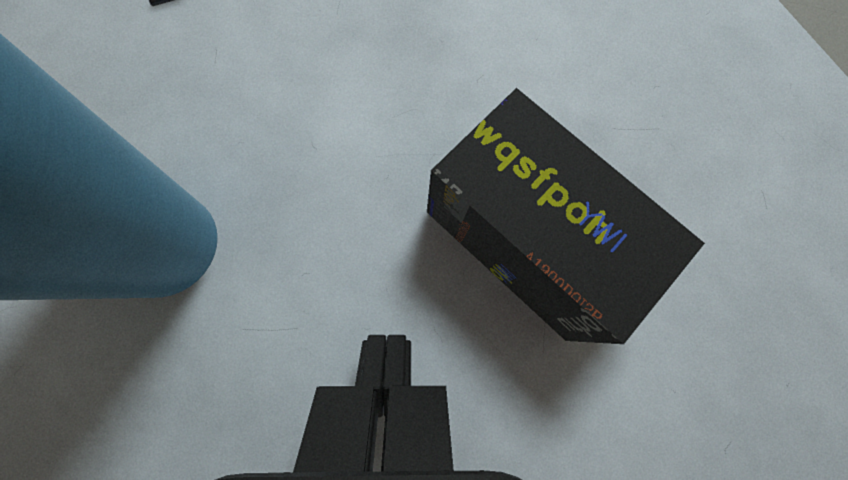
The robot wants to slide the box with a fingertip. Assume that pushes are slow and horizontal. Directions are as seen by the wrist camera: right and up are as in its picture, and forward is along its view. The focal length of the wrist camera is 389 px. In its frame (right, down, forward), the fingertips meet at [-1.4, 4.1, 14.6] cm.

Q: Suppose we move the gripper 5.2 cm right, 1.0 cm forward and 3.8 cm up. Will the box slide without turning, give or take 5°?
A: Yes

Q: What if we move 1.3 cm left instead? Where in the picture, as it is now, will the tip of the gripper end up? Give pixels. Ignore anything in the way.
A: [353, 348]

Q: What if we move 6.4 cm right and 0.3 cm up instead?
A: [557, 341]

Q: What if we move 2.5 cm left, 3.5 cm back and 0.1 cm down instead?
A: [288, 385]

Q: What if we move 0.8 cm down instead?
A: [387, 368]

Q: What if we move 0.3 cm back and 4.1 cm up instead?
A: [386, 239]
